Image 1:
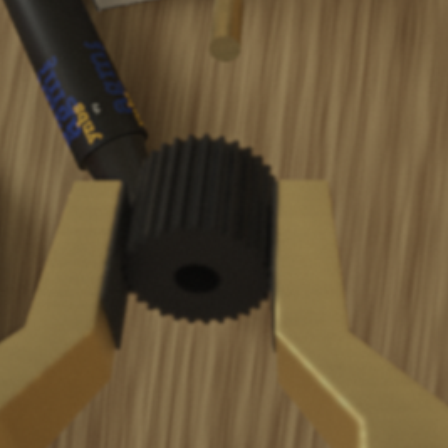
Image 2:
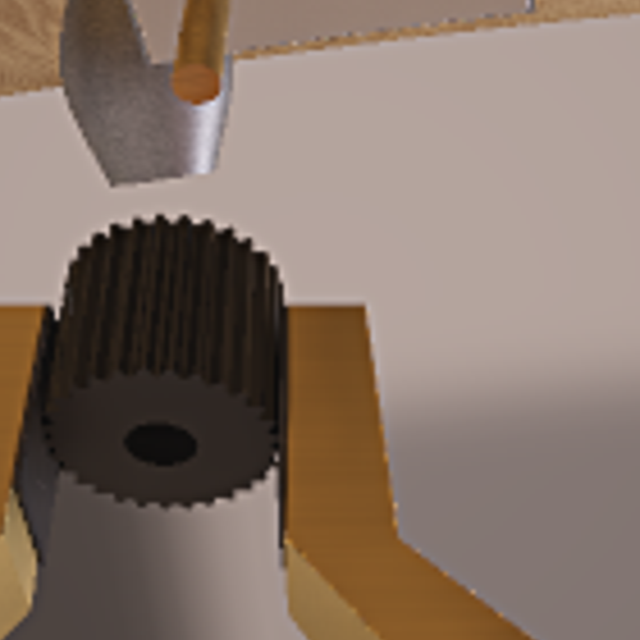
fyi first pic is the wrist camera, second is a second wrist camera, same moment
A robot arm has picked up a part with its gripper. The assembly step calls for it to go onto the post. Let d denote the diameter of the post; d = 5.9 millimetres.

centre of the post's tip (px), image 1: (224,49)
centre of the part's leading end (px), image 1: (207,186)
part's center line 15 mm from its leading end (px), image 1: (198,262)
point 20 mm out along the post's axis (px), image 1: (217,122)
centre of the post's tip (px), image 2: (196,84)
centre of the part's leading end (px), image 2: (174,292)
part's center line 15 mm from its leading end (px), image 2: (163,418)
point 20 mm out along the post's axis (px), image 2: (180,198)
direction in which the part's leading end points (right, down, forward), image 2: [0.00, -0.76, 0.65]
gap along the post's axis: 34.0 mm
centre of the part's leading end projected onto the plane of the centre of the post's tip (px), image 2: (202,81)
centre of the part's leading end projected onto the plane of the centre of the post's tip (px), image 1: (220,51)

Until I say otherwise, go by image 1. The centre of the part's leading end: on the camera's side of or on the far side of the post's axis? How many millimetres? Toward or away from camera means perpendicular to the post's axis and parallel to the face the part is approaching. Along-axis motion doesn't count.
far side, 0.5 mm

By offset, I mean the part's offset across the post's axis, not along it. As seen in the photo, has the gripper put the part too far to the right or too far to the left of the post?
It has put it too far to the left.

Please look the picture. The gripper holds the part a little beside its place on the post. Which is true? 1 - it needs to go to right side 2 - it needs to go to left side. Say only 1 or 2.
1

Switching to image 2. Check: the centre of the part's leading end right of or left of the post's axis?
right

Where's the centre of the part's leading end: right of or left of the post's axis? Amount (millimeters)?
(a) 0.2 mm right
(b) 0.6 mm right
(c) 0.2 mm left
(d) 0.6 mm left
b
